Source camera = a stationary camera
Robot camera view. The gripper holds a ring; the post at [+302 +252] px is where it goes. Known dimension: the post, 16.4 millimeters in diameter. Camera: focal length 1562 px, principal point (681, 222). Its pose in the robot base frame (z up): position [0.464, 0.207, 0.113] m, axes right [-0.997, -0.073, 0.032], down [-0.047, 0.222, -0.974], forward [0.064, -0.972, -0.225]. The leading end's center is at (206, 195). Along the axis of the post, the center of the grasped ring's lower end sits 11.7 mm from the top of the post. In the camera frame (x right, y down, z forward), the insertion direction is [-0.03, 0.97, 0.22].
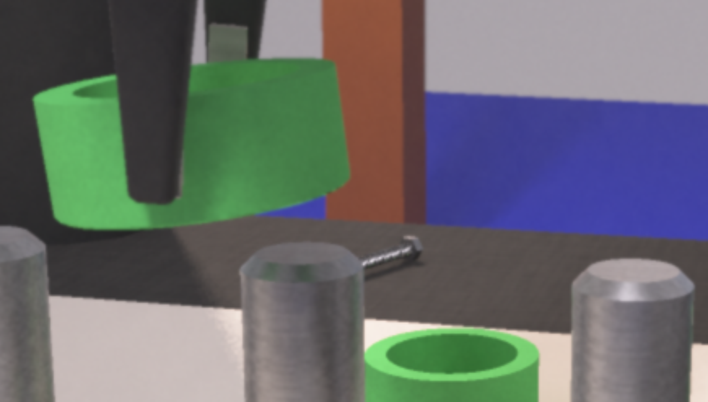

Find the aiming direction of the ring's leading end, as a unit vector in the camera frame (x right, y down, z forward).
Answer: [0.08, 0.97, 0.23]

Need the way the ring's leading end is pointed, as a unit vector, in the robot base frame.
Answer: [-0.11, -0.01, -0.99]

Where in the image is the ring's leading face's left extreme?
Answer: (56, 214)

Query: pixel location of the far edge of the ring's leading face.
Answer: (209, 171)

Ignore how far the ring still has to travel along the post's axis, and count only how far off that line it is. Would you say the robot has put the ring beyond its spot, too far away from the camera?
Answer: No

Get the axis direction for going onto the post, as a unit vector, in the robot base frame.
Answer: [0.00, 0.00, -1.00]

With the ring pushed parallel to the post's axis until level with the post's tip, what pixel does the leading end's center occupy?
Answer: (209, 287)

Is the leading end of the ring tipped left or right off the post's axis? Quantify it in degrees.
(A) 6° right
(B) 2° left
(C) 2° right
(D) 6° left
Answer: A

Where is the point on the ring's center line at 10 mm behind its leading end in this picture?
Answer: (193, 115)

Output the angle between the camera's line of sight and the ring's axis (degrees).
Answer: 80°

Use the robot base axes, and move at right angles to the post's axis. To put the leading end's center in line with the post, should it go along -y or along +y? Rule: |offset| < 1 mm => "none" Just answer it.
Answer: -y

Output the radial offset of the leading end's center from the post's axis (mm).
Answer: 19.9 mm
